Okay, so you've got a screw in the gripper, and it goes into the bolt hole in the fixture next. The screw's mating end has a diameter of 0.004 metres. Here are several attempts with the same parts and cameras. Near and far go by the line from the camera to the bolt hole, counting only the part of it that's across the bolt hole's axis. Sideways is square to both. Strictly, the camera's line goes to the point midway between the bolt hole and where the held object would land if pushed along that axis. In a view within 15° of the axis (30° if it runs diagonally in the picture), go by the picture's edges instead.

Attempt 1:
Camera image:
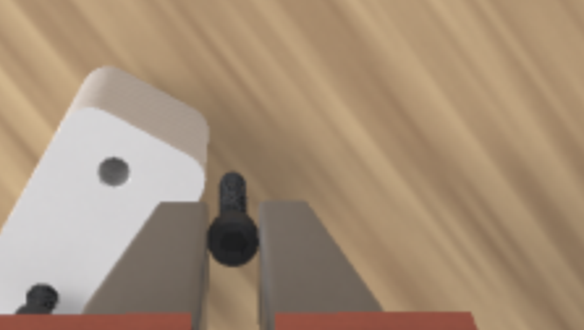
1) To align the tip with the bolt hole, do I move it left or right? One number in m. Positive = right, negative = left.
-0.017

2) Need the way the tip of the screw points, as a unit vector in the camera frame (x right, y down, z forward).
[-0.04, -0.14, 0.99]

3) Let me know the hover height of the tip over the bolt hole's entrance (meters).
0.000 m

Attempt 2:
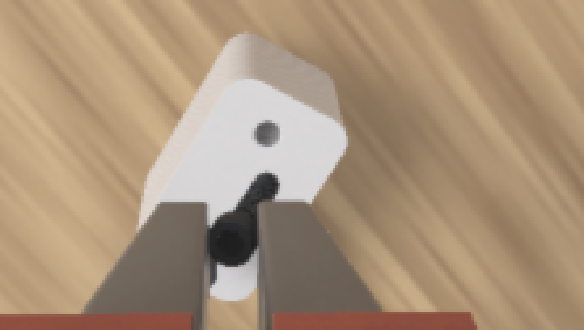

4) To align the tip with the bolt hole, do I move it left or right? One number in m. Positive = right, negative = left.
0.001

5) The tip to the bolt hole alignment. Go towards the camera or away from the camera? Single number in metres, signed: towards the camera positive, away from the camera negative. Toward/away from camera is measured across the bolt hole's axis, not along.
-0.001

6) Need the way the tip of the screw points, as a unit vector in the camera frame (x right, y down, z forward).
[0.15, -0.14, 0.98]

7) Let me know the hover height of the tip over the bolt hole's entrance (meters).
0.021 m

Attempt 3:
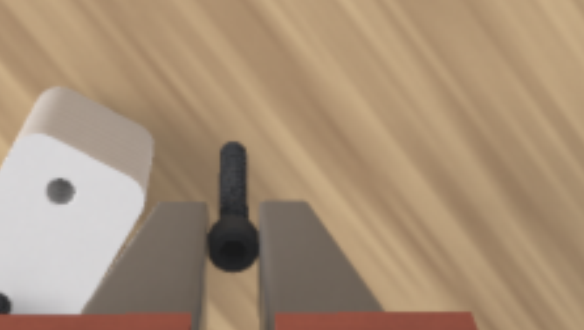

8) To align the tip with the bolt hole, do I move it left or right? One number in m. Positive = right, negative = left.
-0.024

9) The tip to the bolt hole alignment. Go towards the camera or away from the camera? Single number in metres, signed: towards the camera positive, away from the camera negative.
-0.017

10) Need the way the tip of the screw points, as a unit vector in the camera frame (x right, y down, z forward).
[-0.03, -0.34, 0.94]

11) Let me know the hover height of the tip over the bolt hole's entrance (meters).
0.013 m

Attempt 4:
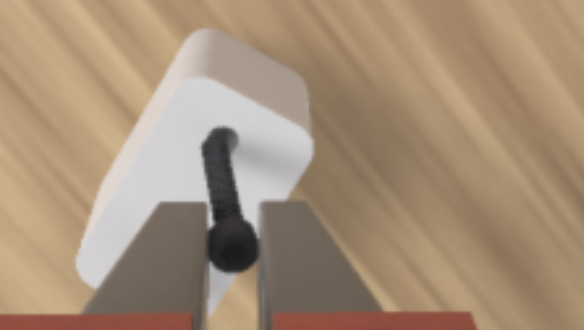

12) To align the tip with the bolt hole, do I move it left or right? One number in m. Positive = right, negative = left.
0.001

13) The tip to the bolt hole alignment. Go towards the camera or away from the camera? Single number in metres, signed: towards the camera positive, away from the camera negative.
0.000

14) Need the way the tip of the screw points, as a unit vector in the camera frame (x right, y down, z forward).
[-0.13, -0.37, 0.92]

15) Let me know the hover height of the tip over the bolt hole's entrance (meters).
0.002 m

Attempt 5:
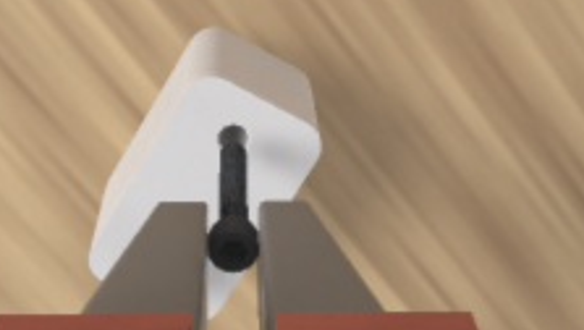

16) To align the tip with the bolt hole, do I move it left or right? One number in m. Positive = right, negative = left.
0.000

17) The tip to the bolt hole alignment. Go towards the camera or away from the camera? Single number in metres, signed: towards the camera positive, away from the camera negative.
0.000

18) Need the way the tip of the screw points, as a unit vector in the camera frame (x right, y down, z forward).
[-0.03, -0.34, 0.94]

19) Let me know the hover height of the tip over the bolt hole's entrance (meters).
0.005 m

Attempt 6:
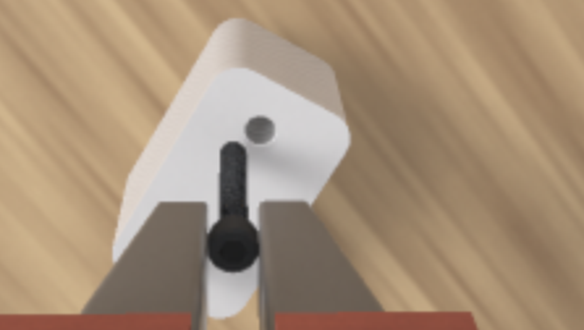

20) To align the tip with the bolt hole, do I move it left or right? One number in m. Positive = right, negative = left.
0.004

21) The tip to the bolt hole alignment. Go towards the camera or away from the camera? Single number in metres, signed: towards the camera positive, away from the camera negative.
0.002

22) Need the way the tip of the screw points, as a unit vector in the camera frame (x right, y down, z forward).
[-0.03, -0.34, 0.94]

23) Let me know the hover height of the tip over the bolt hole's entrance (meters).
0.002 m

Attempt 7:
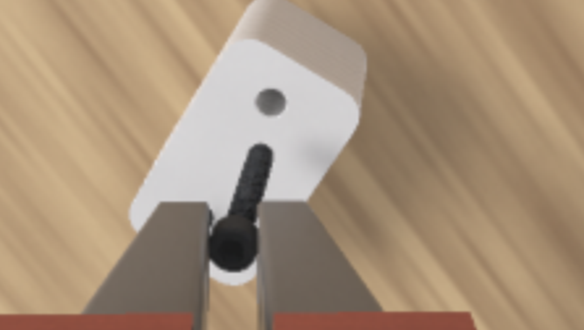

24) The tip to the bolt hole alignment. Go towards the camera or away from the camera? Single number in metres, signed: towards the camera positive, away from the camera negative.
0.005

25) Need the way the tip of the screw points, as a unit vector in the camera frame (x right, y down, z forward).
[0.12, -0.32, 0.94]

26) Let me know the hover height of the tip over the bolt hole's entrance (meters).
0.007 m

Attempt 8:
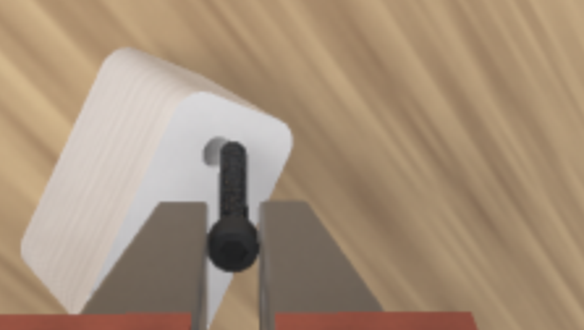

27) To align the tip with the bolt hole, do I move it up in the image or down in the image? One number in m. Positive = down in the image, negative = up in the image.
0.001

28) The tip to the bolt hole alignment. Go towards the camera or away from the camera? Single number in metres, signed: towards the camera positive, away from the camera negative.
0.001

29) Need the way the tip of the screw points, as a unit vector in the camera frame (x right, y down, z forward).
[-0.03, -0.34, 0.94]

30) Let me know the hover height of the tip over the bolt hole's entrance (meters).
0.002 m
